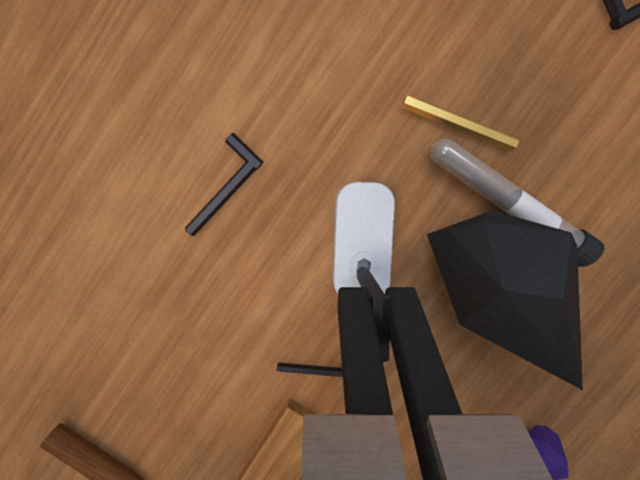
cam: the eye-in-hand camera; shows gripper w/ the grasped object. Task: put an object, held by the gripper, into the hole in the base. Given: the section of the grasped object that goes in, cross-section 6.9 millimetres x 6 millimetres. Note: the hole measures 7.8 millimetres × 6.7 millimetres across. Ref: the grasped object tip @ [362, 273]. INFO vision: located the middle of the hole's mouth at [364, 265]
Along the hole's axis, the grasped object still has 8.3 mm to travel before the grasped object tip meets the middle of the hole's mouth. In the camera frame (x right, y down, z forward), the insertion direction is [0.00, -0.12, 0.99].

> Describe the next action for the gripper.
Move the object 1.7 mm to the right and 2.0 mm toward the top of the picture. Then guide it straight in.
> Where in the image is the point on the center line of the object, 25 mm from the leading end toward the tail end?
[369, 286]
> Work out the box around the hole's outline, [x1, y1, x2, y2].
[357, 258, 370, 272]
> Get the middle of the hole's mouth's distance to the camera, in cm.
18.9 cm
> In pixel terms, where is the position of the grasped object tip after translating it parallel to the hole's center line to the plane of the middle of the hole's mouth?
[360, 269]
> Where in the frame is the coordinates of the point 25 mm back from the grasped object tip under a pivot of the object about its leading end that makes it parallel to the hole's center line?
[370, 285]
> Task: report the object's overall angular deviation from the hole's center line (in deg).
1
